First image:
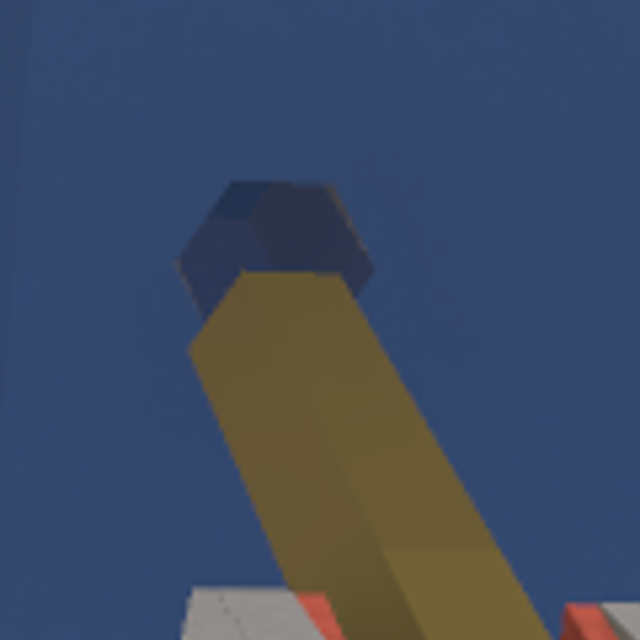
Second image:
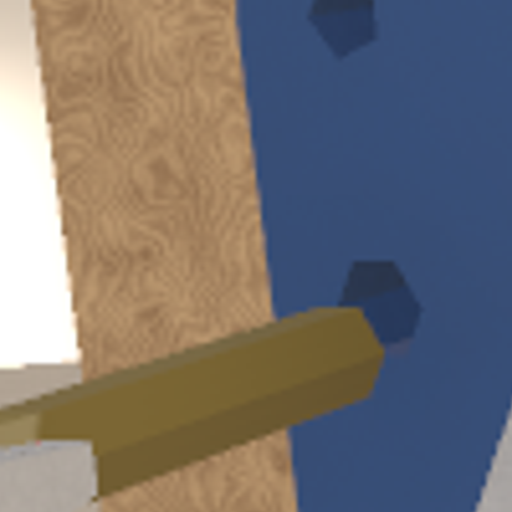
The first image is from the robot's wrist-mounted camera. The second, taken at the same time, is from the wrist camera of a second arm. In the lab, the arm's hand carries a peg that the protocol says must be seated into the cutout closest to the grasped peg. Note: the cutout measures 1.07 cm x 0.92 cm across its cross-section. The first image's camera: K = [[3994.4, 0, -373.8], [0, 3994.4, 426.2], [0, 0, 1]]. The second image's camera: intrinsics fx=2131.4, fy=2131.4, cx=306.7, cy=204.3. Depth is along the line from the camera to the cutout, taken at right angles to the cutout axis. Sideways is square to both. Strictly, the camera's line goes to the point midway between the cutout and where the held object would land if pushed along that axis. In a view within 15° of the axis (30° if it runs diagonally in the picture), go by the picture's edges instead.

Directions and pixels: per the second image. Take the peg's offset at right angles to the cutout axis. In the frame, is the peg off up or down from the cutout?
down
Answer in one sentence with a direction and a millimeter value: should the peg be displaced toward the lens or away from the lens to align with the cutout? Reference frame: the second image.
It should be displaced 1 mm toward the lens.
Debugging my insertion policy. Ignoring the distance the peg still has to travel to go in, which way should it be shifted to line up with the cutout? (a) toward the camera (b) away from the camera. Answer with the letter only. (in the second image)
a
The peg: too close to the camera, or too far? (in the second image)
Too far
